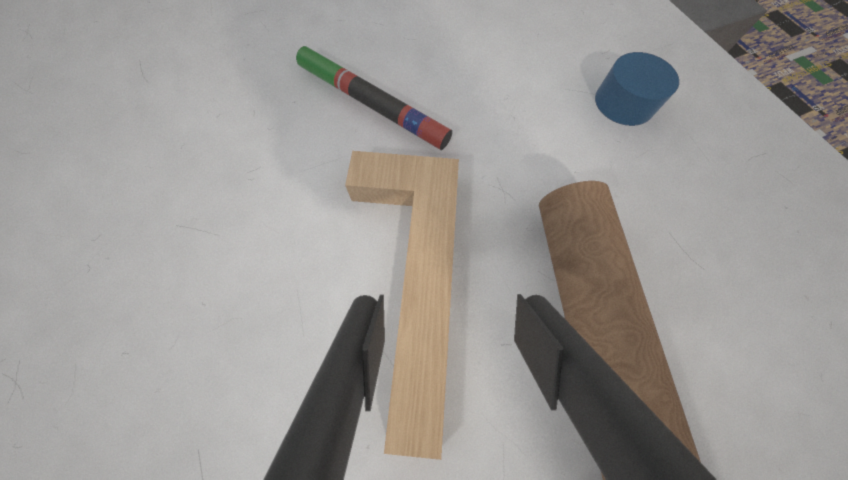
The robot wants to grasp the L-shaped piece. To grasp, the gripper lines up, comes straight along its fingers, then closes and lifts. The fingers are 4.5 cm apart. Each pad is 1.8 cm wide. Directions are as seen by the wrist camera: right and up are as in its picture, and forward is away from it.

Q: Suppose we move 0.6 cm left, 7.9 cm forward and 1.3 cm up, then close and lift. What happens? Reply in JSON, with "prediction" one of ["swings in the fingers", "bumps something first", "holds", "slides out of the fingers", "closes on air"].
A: {"prediction": "holds"}

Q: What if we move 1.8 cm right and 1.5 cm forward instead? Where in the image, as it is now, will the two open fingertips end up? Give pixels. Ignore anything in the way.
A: (436, 308) and (550, 308)

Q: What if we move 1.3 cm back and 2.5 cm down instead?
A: (379, 411) and (527, 410)

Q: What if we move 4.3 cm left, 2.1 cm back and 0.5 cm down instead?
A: (220, 353) and (383, 353)

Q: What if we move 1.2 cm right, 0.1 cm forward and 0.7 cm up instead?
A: (418, 297) and (547, 297)

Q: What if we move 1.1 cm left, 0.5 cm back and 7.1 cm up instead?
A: (350, 105) and (487, 105)

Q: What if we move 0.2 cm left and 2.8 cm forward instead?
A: (387, 302) and (492, 301)

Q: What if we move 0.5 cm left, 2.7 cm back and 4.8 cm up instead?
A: (354, 159) and (527, 159)
